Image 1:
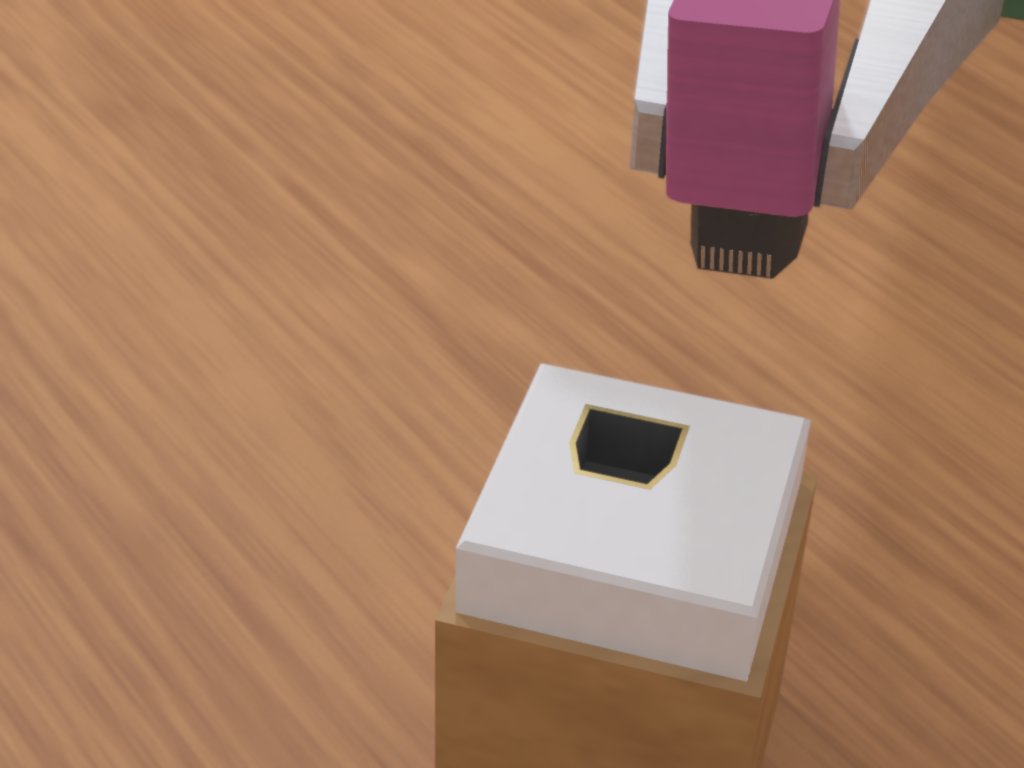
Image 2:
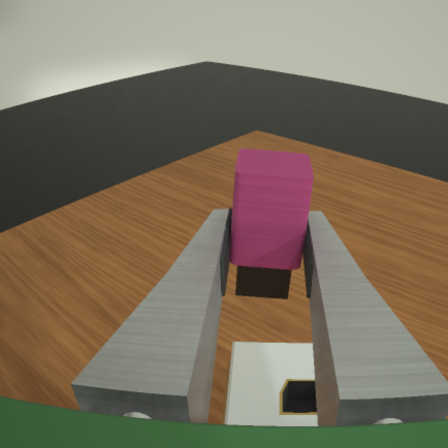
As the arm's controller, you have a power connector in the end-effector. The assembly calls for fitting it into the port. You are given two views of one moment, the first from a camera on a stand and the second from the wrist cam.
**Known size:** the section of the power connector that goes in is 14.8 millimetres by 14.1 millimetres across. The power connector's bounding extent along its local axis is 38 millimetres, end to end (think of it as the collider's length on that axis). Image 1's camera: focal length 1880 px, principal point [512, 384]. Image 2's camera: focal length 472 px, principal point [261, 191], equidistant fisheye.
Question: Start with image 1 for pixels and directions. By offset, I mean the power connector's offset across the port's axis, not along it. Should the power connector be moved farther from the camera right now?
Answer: Yes

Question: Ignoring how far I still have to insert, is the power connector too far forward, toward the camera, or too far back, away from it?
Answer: It's too far forward.

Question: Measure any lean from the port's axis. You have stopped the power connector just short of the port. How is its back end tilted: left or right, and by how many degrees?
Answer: Left, 4.0°
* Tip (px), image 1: [745, 246]
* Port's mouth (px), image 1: [624, 447]
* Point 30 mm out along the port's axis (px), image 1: [637, 293]
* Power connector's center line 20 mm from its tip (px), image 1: [750, 119]
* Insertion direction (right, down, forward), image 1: [-0.03, 0.77, 0.64]
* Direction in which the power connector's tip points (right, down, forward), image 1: [0.04, 0.78, 0.62]
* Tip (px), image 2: [261, 283]
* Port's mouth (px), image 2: [304, 396]
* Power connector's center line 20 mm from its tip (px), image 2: [268, 224]
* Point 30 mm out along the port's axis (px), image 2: [311, 334]
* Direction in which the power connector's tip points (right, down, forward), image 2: [-0.08, 0.90, 0.42]
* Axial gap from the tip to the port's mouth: 45.4 mm
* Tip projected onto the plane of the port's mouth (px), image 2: [260, 385]
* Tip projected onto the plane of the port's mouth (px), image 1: [714, 489]

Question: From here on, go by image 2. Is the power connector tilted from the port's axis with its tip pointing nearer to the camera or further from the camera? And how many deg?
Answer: 0.4° nearer

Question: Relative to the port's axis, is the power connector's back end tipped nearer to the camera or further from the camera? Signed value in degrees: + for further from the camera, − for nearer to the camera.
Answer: 0.4
